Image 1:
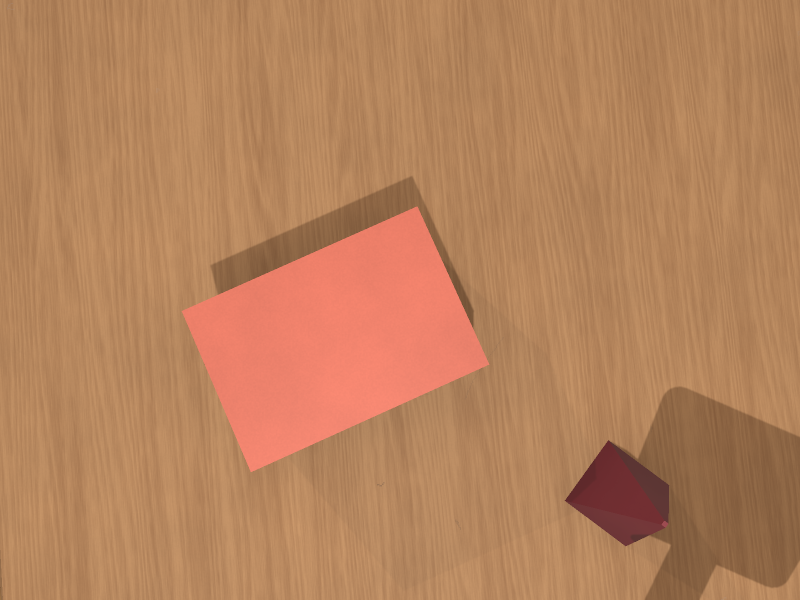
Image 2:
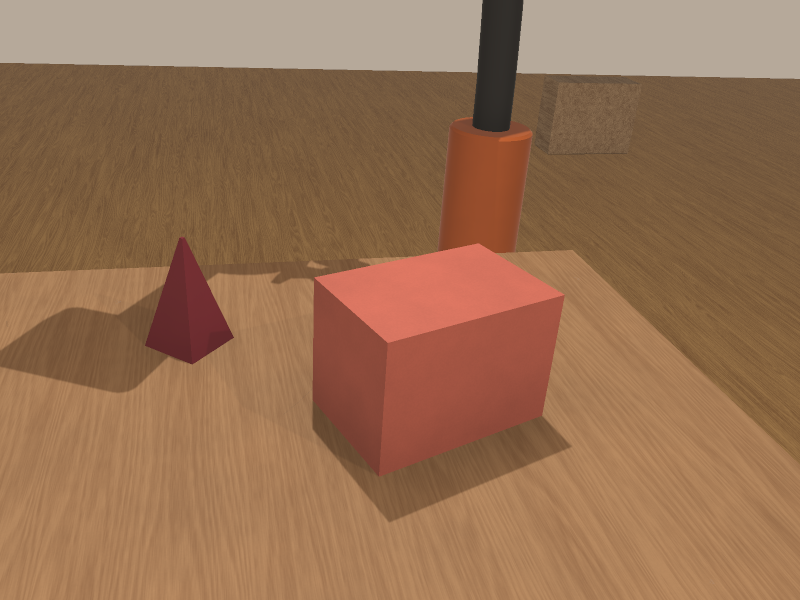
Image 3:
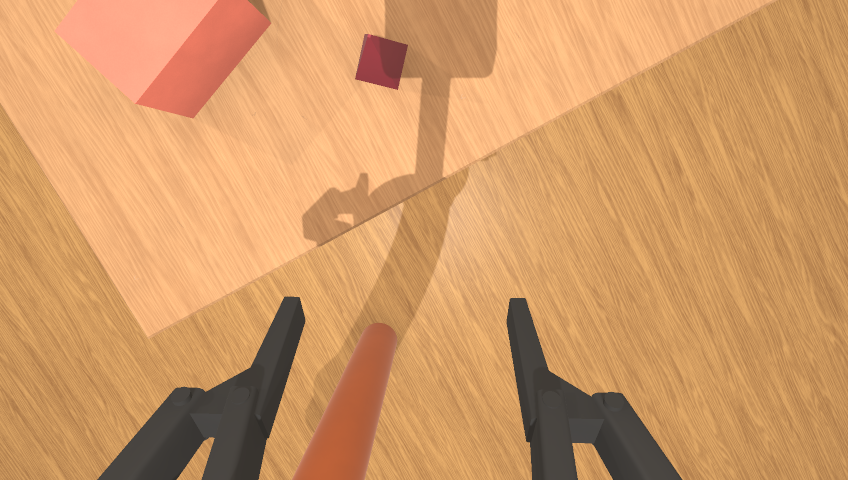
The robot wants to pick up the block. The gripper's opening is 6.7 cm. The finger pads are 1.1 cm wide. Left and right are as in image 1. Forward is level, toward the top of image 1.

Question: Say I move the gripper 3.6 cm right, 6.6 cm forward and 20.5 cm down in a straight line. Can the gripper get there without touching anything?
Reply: Yes.
